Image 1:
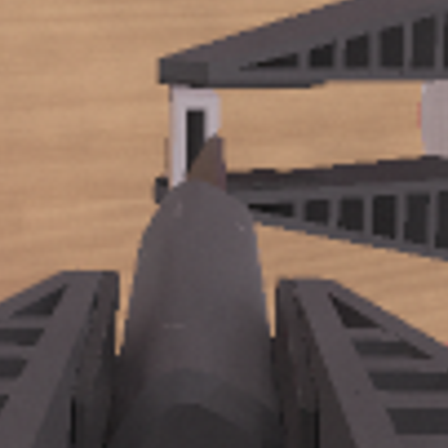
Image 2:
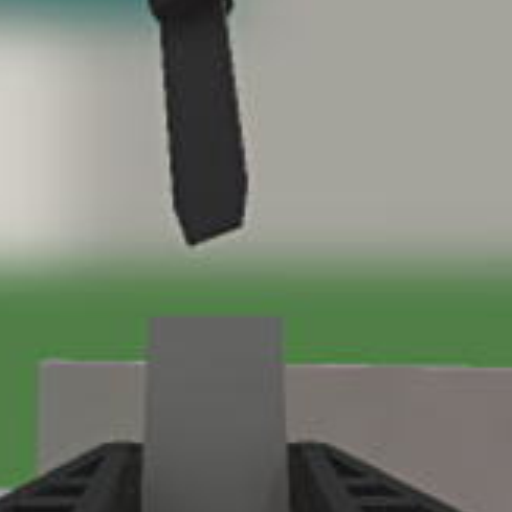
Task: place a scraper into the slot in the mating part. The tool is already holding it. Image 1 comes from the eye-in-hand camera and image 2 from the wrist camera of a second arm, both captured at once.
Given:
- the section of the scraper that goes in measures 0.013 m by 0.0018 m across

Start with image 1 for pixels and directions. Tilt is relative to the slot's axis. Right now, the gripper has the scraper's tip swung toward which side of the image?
Right

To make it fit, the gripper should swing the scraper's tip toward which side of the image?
Left

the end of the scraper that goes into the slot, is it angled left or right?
right

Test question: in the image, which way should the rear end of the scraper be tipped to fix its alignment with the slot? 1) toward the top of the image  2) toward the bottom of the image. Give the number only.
1

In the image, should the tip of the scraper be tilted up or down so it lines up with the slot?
down

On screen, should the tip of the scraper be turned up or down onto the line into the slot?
down

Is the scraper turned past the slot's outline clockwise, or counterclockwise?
clockwise

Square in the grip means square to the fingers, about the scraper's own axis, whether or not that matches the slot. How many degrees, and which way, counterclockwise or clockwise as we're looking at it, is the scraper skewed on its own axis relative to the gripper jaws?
28 degrees clockwise

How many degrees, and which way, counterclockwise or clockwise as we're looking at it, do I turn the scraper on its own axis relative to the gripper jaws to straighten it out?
28 degrees counterclockwise
